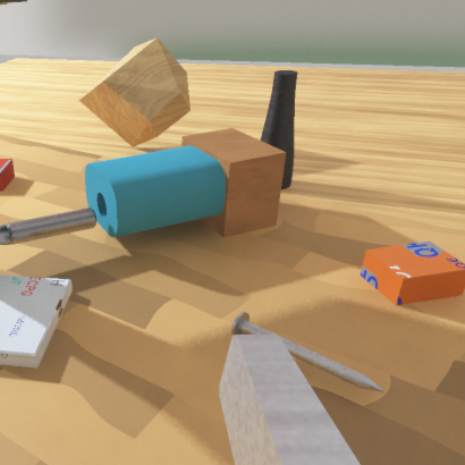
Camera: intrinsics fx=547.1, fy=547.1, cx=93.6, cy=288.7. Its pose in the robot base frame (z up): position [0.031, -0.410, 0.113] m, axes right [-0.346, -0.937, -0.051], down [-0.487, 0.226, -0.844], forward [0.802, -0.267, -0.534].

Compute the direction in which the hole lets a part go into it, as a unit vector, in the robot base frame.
[0.00, -1.00, 0.00]
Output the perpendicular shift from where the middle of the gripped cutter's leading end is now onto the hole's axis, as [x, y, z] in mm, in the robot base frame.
[2.1, 0.0, 3.6]
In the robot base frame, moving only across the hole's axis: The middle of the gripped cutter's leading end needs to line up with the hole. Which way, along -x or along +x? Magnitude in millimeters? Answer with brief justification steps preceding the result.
Move down in the image ≈ -4.2 mm, along [-0.43, 0.00, -0.90]
Move farther from the camera ≈ 0.3 mm, along [0.90, 0.00, -0.43]
x: -4.2 × -0.43 + 0.3 × 0.9 = 2.1 mm
Answer: 2.1 mm +x
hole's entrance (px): (101, 205)
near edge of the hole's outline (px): (105, 204)
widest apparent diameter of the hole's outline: 27 px
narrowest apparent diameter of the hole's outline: 8 px
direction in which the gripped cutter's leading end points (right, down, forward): [0.92, -0.22, 0.32]
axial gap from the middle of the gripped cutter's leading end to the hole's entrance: 4.8 mm
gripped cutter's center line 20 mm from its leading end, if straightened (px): (48, 226)
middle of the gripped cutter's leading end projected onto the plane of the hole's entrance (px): (103, 215)
